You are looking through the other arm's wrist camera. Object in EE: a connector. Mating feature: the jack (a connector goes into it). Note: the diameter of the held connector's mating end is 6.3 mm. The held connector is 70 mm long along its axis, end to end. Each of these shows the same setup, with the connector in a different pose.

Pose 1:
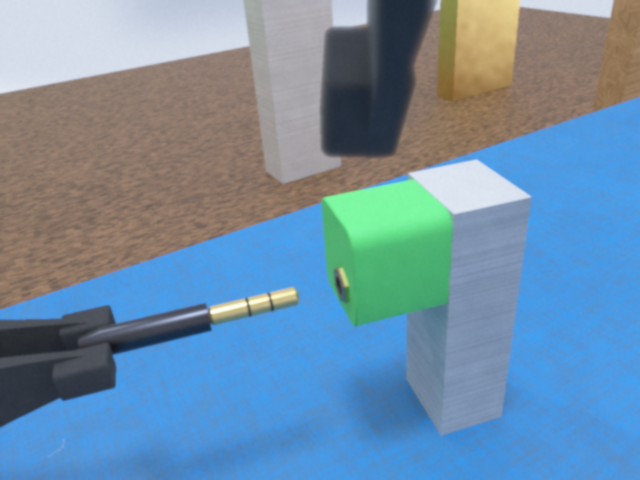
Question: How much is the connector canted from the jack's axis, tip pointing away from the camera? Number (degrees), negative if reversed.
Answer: 0
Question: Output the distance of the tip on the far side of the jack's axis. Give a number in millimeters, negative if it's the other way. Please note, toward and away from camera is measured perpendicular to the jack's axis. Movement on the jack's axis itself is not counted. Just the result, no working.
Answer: 0.0
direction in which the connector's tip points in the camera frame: [0.95, -0.21, 0.21]

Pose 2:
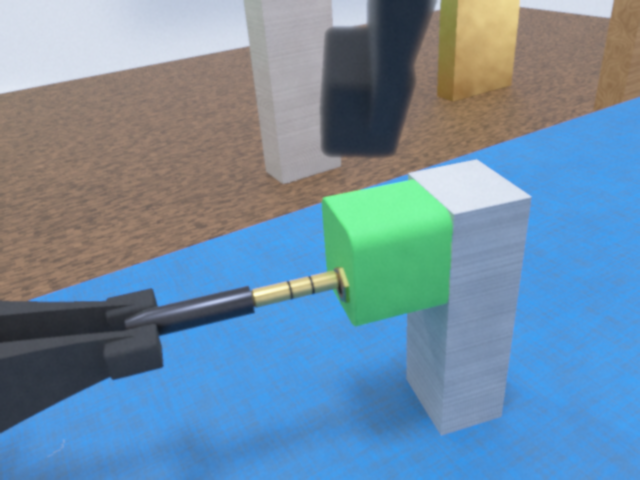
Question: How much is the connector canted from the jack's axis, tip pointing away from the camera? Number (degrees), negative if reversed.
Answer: 0
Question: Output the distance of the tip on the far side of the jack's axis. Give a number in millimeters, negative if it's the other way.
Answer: -0.5
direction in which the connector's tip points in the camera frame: [0.95, -0.21, 0.21]

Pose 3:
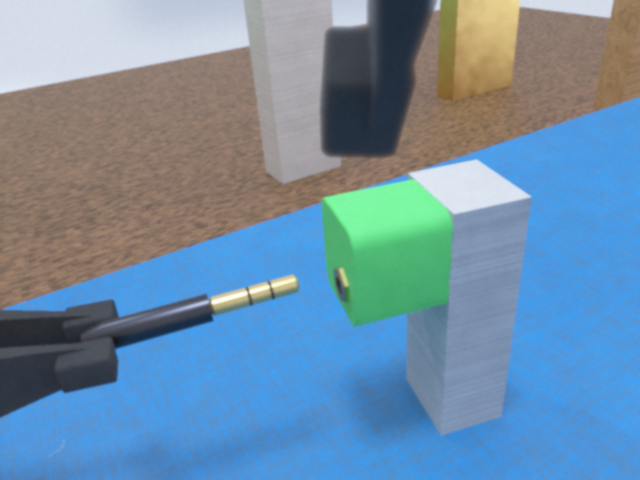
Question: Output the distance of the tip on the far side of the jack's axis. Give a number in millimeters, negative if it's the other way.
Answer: 0.0
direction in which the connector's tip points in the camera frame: [0.94, -0.25, 0.21]

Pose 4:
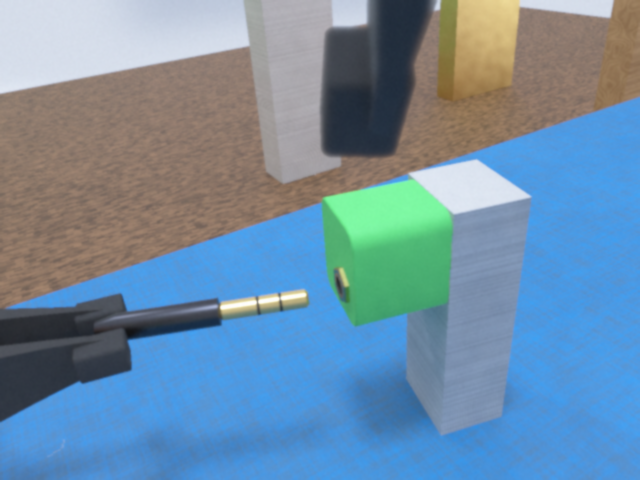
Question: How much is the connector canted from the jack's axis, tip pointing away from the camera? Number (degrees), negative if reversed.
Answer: -7
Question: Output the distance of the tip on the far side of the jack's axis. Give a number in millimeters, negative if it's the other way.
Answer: -0.3
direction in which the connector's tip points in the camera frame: [0.99, -0.14, 0.09]

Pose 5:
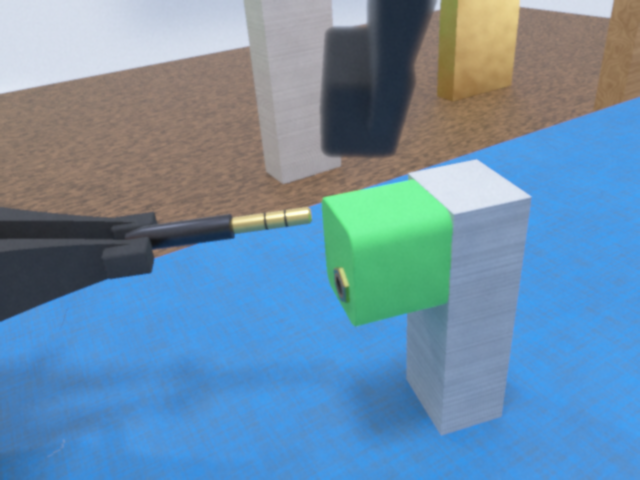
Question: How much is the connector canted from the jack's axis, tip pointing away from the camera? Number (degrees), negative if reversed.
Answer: -15
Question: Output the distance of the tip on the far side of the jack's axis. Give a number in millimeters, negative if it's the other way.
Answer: 15.6
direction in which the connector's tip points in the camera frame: [0.99, -0.14, -0.05]

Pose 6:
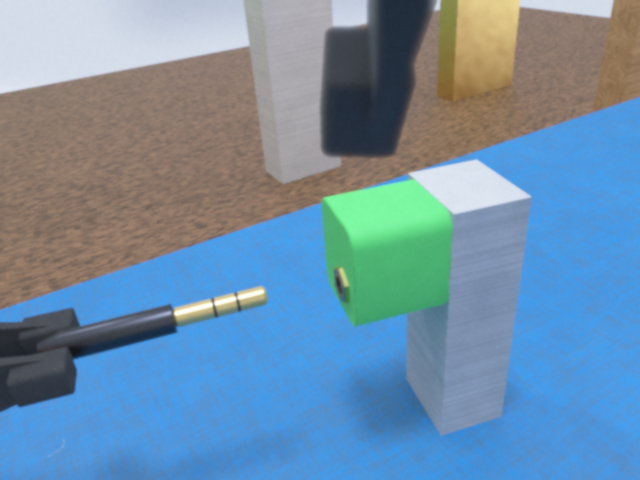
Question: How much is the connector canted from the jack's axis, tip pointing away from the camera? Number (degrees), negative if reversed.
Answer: -1
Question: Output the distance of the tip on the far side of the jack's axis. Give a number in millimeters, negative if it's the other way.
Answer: -4.6
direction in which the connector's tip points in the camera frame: [0.95, -0.23, 0.19]

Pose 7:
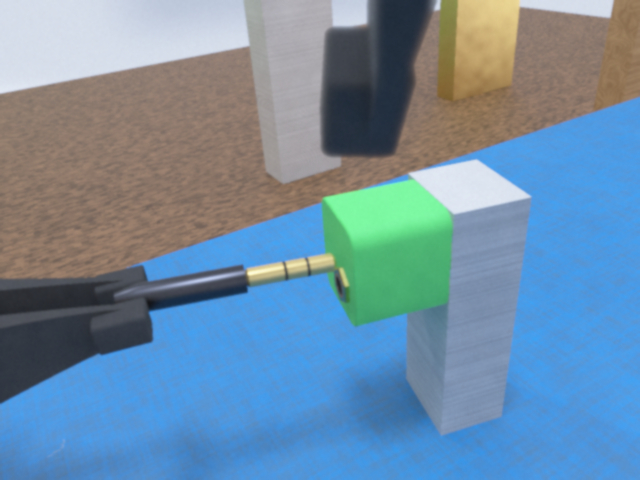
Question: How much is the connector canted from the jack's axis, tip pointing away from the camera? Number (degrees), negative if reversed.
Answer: 0
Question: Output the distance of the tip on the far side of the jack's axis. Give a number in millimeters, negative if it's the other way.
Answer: -6.2
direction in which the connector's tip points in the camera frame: [0.96, -0.17, 0.21]

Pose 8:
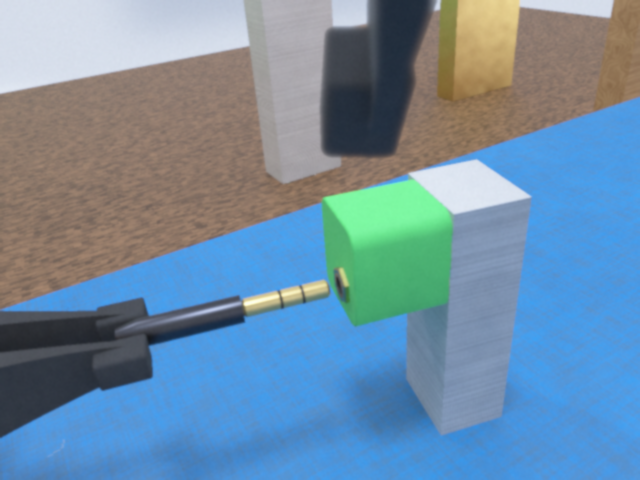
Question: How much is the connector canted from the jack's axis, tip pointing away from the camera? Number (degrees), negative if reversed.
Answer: 0
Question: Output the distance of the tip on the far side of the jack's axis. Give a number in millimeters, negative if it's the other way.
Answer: 0.0
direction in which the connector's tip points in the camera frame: [0.95, -0.21, 0.21]
